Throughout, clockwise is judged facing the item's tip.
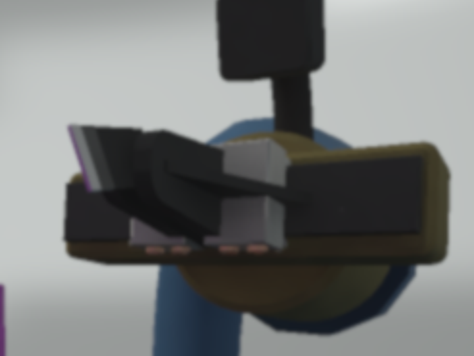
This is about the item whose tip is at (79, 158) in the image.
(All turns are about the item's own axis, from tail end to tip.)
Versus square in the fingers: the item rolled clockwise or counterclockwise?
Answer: counterclockwise
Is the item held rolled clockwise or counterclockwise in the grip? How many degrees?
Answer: 18° counterclockwise
